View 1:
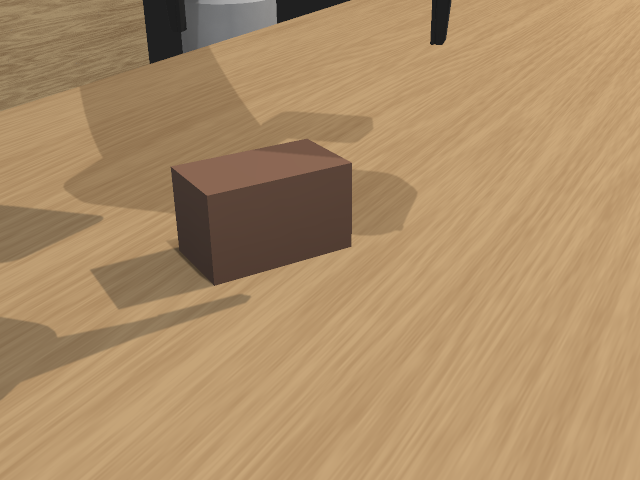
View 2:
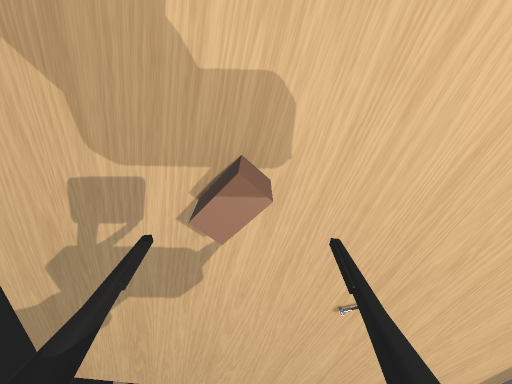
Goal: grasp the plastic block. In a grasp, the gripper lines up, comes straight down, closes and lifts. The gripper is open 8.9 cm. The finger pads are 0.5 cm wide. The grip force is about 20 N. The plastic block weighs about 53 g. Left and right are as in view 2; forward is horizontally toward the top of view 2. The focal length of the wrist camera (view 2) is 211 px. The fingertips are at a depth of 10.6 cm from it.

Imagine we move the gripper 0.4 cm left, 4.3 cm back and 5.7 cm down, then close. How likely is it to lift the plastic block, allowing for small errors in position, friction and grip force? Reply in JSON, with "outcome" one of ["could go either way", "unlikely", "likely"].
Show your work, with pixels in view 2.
Open fingertips: [189, 229] and [295, 231]
Their height above the table: 1.9 cm
Way in: clear.
The fingers overlap it by 1.4 cm from their tips.
They meet a corner or a slope.
That's too steep for friction to hold.
Answer: {"outcome": "unlikely"}
